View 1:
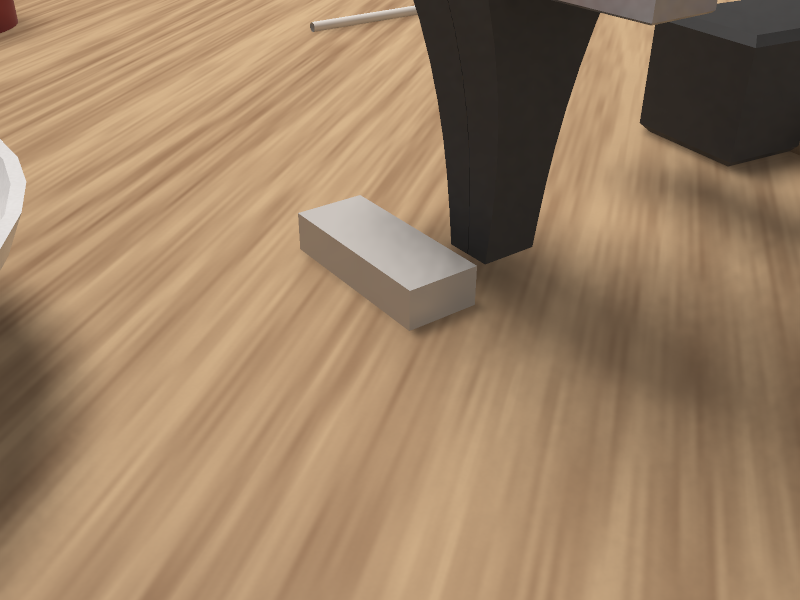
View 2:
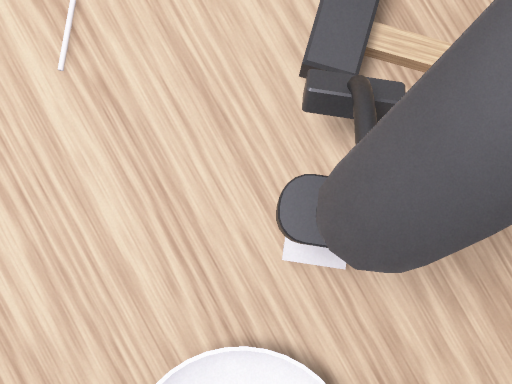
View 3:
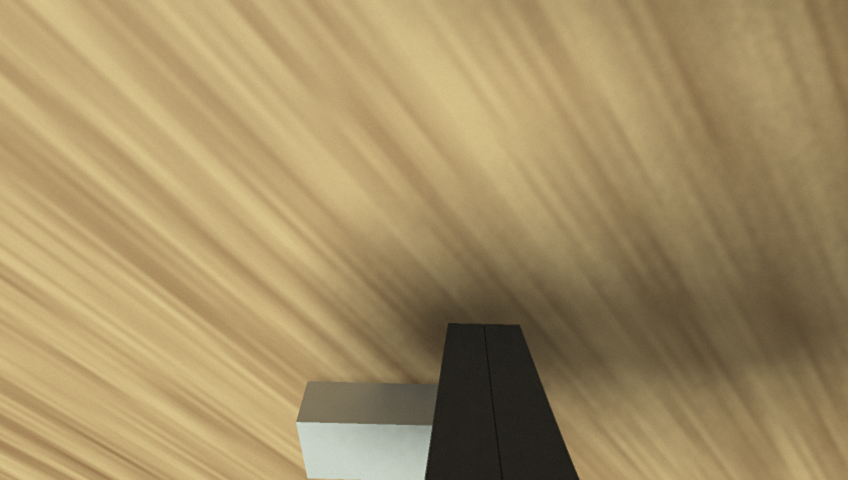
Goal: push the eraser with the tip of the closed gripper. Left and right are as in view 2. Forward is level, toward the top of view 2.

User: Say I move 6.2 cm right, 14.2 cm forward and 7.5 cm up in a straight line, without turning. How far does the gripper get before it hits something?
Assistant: All the way
